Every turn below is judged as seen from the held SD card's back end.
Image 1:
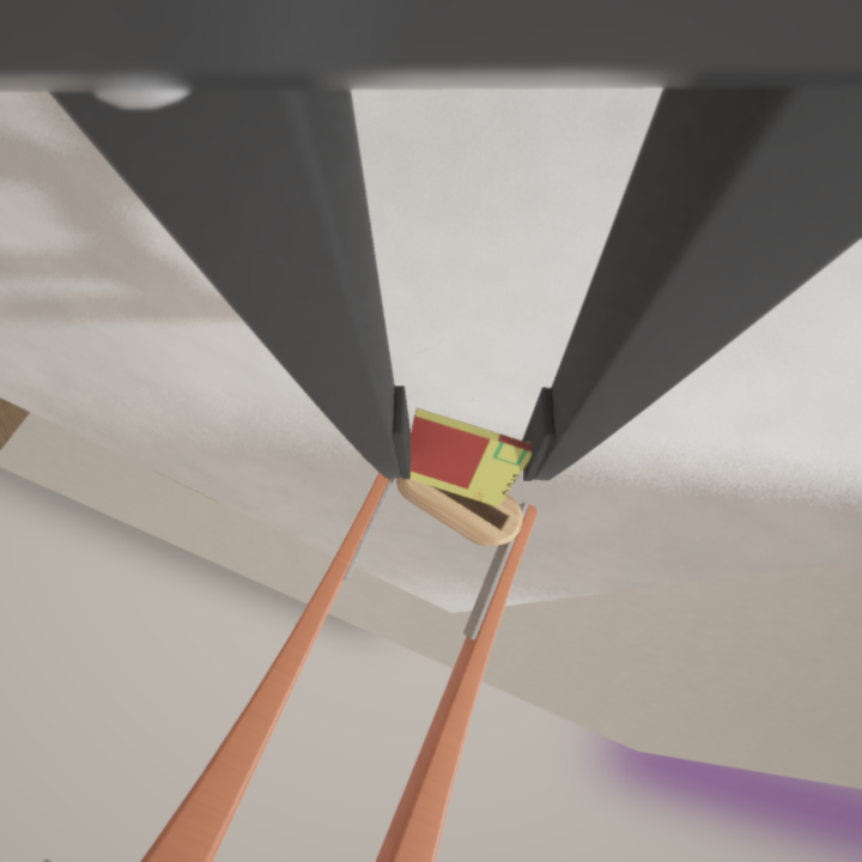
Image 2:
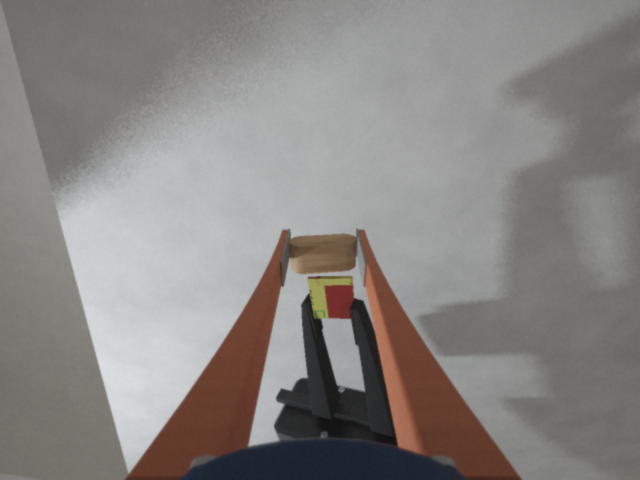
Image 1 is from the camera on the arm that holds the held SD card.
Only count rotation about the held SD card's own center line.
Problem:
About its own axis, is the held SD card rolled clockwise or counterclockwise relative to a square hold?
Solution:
clockwise
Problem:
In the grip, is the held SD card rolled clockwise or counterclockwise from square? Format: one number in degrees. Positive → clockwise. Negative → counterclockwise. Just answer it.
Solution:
+15
